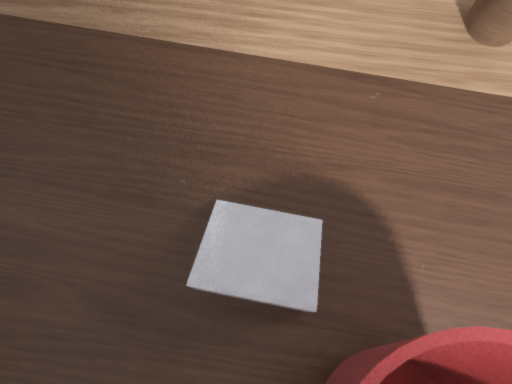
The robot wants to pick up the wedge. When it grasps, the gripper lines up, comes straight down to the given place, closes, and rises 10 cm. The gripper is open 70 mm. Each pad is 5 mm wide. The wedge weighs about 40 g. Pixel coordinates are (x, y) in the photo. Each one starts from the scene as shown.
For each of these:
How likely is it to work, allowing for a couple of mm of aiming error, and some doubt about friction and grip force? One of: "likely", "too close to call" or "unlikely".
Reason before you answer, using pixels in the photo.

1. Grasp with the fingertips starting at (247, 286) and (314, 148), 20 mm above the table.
Way in: a finger hits the wedge at (250, 298).
Answer: unlikely

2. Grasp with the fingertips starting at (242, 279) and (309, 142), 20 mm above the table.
Way in: a finger hits the wedge at (241, 296).
Answer: unlikely
